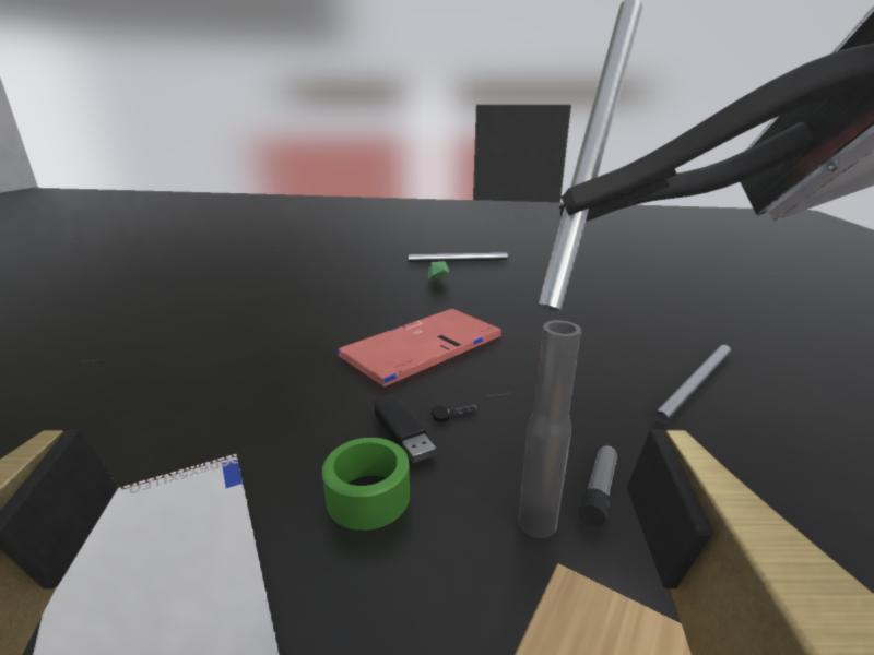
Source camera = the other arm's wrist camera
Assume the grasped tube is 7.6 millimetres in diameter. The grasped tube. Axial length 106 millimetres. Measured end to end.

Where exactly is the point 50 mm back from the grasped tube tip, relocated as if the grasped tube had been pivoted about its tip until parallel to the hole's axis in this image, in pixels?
(568, 138)
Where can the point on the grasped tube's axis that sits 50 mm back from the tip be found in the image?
(589, 162)
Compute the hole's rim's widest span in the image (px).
28 px
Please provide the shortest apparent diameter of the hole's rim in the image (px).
11 px
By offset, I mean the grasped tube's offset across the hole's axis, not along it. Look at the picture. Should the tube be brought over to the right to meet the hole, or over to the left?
right
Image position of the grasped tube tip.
(549, 307)
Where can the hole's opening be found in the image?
(562, 327)
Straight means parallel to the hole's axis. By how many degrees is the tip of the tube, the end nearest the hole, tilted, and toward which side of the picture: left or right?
8° to the left
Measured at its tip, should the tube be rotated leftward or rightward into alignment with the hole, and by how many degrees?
Rightward, 8°
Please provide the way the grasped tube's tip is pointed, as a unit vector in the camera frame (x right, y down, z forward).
[-0.28, 0.96, -0.09]
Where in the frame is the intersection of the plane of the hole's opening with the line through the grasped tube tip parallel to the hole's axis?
(547, 326)
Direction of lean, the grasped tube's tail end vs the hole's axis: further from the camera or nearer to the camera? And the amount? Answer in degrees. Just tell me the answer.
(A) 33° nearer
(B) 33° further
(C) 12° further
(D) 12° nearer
B
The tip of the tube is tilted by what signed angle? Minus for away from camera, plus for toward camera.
+33°
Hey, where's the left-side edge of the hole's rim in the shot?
(548, 326)
